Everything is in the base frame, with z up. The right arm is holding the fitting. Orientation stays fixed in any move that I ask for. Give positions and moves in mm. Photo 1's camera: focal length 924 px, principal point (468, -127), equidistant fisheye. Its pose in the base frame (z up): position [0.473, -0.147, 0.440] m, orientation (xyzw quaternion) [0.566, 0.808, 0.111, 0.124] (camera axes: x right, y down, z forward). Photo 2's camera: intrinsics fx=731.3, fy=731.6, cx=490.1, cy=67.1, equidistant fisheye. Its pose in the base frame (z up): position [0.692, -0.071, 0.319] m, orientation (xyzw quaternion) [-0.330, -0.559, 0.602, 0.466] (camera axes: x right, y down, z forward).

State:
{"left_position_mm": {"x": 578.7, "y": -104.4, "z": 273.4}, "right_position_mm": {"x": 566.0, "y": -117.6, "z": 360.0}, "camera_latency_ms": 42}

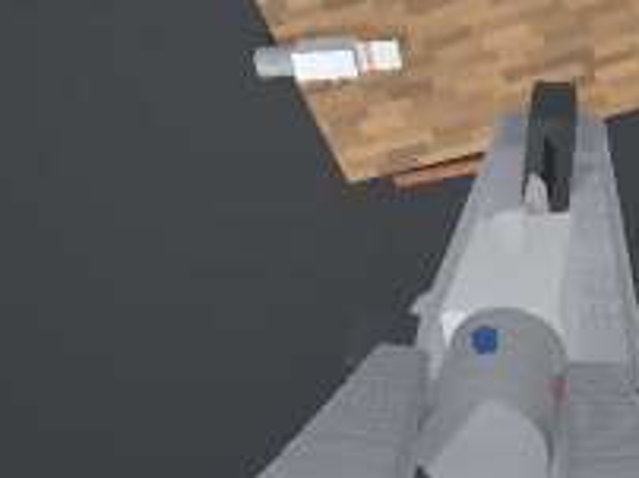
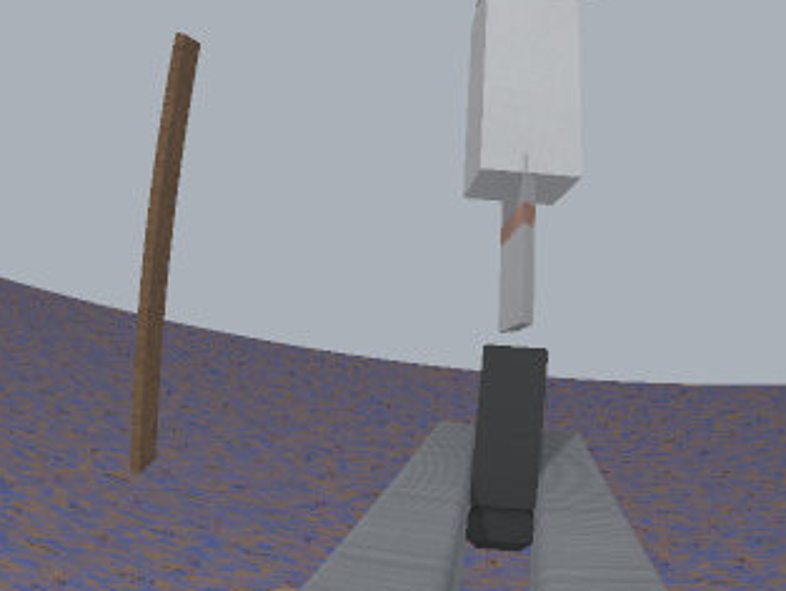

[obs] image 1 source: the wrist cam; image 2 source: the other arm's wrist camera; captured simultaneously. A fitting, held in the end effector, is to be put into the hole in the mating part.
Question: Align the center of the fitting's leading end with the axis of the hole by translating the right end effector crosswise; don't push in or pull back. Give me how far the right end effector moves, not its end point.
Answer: {"x": -5.2, "y": -1.4, "z": -1.7}
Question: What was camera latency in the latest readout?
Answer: 42 ms
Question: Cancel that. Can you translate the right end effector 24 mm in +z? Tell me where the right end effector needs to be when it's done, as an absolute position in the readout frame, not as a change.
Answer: {"x": 566.0, "y": -117.6, "z": 384.0}
